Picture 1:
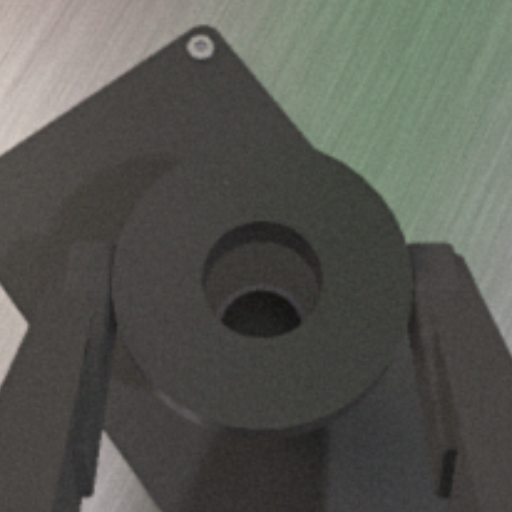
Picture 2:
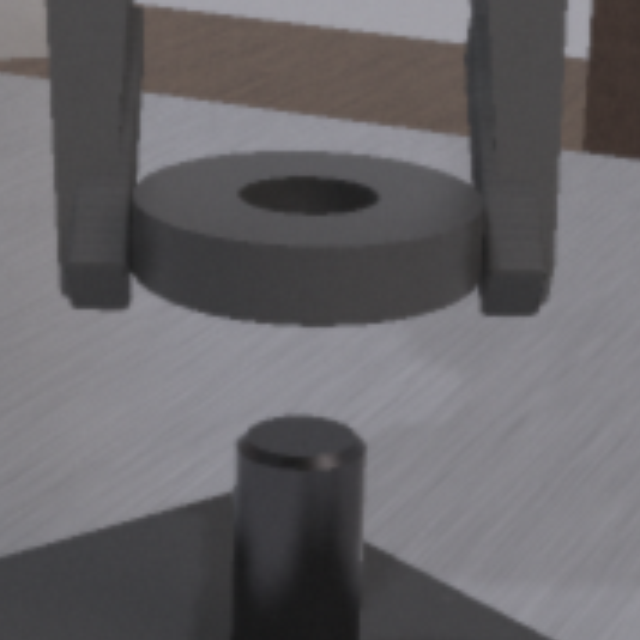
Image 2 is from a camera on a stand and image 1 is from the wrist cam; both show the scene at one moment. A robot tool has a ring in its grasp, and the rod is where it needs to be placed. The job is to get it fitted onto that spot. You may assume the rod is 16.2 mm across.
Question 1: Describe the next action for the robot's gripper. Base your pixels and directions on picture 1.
It's lined up and straight, so guide it straight on.
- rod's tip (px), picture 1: (261, 329)
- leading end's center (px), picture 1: (261, 296)
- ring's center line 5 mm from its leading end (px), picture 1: (262, 287)
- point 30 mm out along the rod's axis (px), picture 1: (262, 278)
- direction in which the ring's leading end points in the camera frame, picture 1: [0.00, 0.31, 0.95]
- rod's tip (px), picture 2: (301, 435)
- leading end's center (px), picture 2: (306, 270)
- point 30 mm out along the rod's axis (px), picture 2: (308, 202)
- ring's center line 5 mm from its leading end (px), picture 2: (307, 231)
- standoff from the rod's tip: 21 mm
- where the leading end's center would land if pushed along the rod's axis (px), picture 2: (301, 434)
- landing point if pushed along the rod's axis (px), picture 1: (260, 331)
